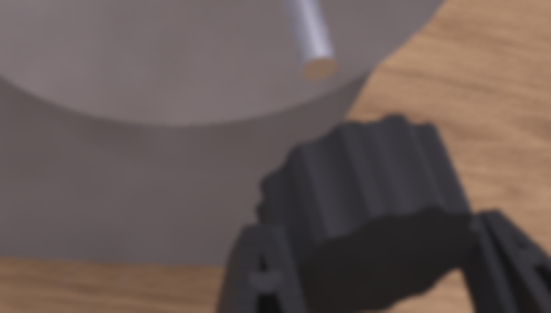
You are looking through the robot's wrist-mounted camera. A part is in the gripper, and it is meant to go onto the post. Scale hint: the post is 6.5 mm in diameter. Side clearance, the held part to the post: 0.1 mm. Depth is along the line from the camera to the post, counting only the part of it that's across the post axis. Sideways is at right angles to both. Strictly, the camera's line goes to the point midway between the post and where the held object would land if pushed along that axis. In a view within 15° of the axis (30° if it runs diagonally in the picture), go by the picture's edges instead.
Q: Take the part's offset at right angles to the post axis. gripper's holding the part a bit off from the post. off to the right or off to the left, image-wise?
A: to the right
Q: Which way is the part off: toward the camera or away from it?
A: Toward the camera, 1.3 mm.
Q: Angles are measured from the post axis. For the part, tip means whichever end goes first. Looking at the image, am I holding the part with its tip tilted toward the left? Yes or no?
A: Yes
